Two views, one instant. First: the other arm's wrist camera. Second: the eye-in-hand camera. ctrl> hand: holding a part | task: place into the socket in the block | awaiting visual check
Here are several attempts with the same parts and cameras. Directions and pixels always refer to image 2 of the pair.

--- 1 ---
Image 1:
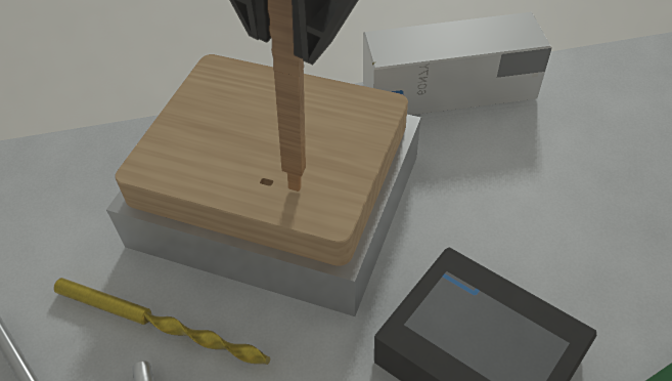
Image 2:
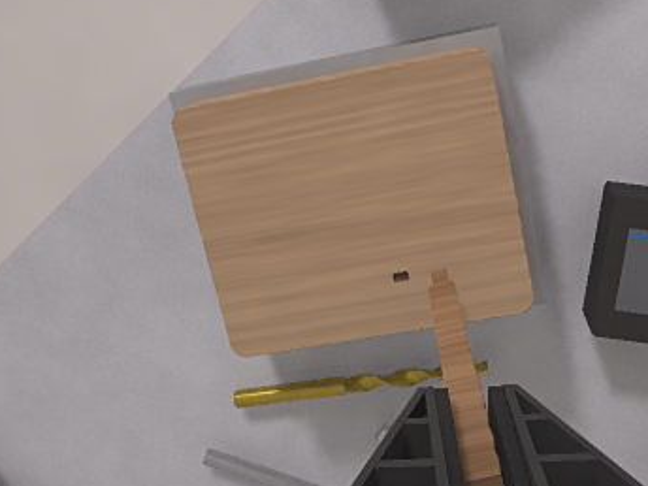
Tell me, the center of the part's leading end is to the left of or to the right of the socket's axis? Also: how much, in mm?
right, 9 mm
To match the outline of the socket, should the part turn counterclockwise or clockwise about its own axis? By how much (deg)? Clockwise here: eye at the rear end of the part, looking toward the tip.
clockwise, 2°
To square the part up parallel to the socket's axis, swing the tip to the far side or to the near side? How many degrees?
far side, 3°
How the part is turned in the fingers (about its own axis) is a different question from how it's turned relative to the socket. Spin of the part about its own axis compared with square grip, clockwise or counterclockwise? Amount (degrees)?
counterclockwise, 12°
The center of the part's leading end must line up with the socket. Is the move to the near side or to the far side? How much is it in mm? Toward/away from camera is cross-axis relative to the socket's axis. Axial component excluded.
far side, 3 mm
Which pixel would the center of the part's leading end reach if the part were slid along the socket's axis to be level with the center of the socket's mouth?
(438, 271)

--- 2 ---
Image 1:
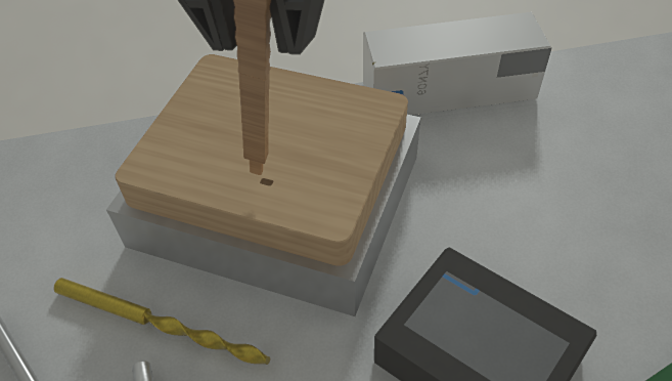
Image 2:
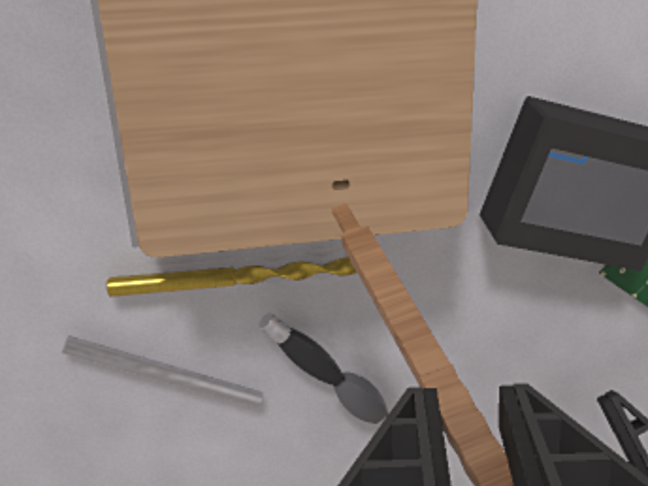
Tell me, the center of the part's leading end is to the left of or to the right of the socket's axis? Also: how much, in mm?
left, 2 mm
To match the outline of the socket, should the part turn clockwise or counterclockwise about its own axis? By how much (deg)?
clockwise, 5°
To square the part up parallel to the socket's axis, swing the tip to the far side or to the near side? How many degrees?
far side, 14°
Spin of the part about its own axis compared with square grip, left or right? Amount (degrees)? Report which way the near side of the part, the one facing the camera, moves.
left, 1°
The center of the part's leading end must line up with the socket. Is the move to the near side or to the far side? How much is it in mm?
near side, 2 mm
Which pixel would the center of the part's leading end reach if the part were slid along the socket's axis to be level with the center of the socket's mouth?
(335, 194)
